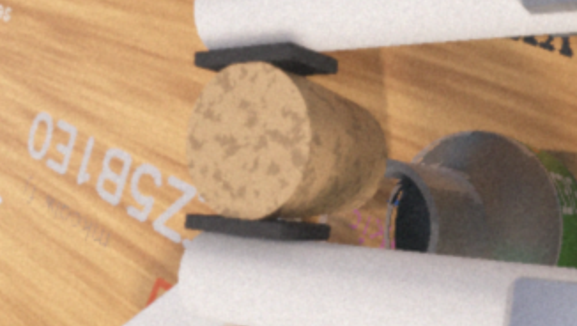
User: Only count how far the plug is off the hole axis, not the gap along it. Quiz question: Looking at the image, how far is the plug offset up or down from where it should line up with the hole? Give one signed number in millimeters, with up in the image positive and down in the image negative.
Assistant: +11 mm
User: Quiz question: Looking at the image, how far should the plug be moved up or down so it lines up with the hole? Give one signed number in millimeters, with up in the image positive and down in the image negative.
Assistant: -11 mm
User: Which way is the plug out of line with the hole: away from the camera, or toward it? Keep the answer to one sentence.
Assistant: It is out of line away from the camera.
